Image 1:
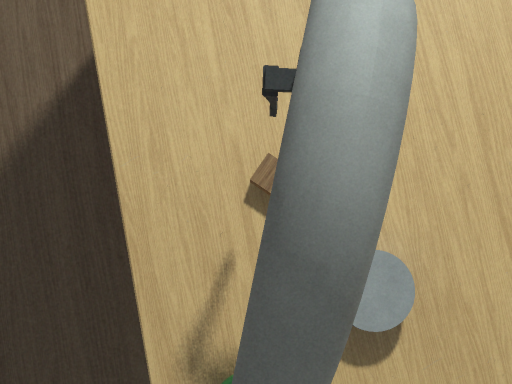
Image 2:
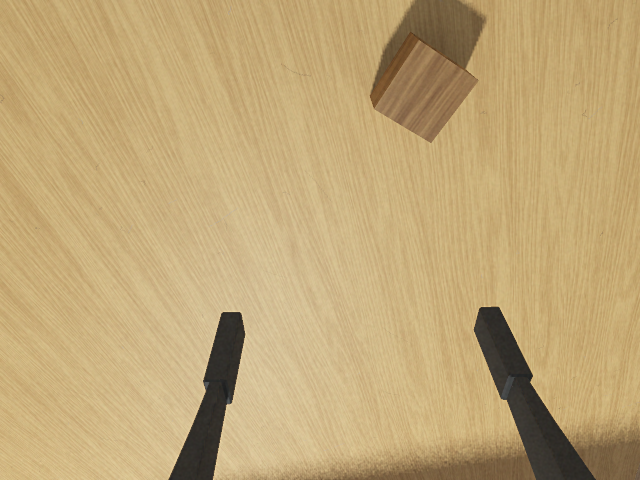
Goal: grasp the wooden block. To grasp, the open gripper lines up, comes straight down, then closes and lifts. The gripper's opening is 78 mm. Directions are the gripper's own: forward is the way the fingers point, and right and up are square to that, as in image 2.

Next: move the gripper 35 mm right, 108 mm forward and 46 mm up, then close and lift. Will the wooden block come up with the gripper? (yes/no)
yes

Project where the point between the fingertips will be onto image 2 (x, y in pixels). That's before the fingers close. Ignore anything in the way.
[417, 87]

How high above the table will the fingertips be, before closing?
19 mm
